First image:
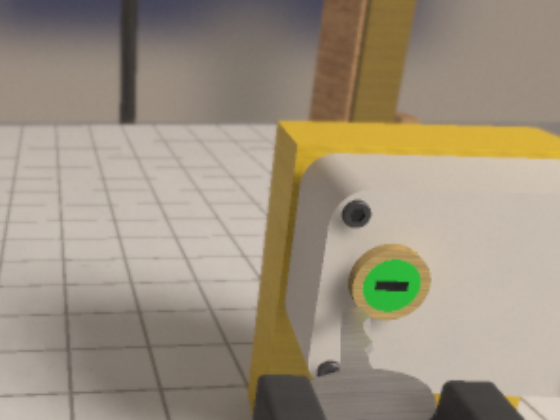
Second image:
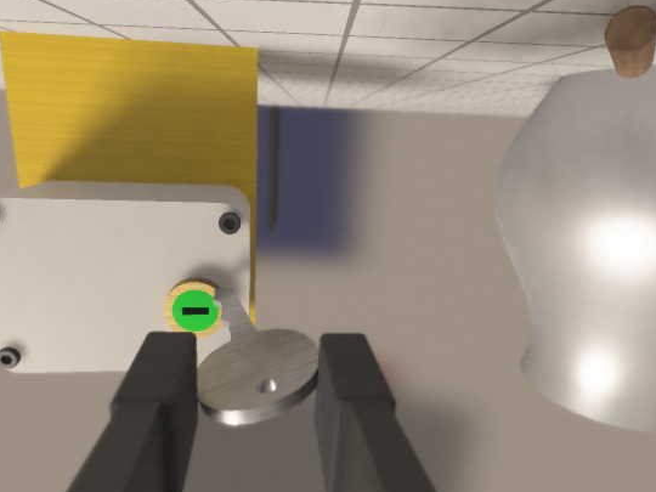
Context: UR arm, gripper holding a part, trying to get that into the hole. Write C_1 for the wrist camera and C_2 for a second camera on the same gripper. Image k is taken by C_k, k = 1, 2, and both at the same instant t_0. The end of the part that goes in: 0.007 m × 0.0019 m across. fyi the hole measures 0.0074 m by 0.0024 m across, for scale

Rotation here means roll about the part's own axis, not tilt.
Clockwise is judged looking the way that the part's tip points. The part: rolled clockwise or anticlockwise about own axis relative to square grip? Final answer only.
anticlockwise
